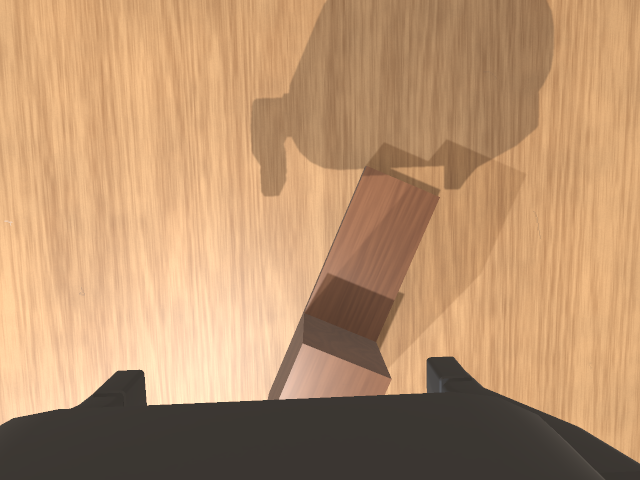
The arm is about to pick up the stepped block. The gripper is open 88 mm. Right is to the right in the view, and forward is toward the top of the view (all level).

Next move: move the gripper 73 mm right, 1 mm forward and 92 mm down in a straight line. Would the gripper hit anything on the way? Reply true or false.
false
